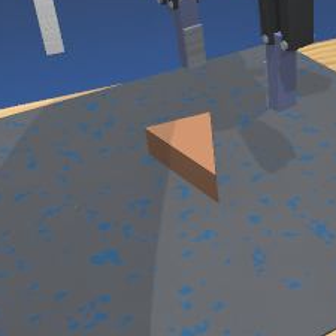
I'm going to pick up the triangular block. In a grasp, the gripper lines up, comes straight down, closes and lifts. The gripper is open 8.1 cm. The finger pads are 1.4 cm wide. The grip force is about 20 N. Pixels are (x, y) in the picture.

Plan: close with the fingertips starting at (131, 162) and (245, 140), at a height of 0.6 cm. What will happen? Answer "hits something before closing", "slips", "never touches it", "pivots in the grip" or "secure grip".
secure grip
